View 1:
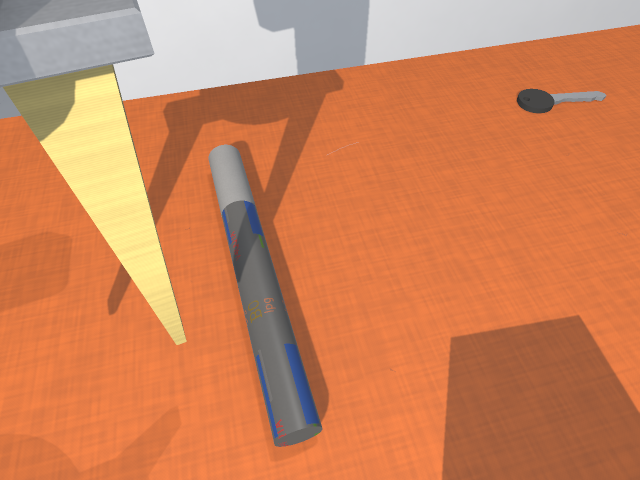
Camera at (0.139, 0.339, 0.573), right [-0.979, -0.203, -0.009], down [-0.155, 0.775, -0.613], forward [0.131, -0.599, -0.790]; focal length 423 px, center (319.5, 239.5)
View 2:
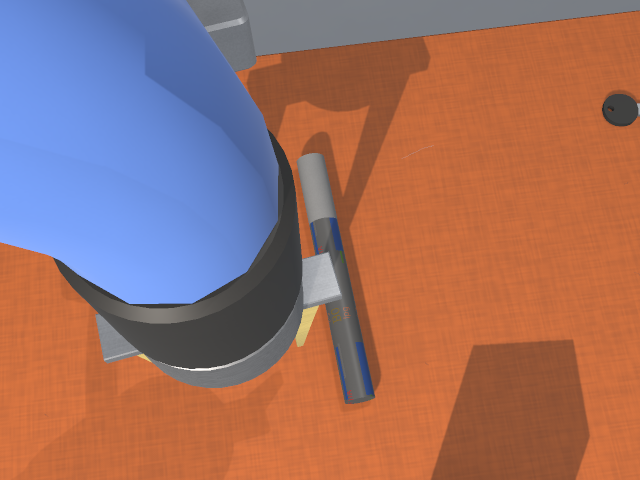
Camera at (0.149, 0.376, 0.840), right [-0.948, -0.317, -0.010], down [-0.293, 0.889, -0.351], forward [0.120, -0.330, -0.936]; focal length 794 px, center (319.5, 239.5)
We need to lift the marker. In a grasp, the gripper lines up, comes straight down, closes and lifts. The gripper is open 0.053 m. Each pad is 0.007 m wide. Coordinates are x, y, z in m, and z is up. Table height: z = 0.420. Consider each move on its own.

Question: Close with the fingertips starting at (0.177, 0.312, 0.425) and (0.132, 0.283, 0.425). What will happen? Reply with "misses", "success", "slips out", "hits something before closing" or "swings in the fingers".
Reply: success

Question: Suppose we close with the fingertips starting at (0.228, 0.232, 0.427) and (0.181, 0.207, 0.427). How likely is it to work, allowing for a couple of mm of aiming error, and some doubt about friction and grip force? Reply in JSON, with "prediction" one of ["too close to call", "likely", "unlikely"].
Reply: {"prediction": "likely"}

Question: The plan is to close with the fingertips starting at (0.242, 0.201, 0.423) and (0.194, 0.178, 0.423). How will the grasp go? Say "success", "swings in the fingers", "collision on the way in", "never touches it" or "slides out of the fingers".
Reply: success

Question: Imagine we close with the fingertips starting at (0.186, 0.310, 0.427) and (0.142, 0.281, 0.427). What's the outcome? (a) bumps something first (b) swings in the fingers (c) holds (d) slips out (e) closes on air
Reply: c

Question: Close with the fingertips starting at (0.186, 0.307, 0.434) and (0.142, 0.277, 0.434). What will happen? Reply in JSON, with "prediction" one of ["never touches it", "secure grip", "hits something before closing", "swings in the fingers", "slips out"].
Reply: {"prediction": "slips out"}

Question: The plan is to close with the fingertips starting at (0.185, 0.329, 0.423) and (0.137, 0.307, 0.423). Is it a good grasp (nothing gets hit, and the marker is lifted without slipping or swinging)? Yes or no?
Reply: No
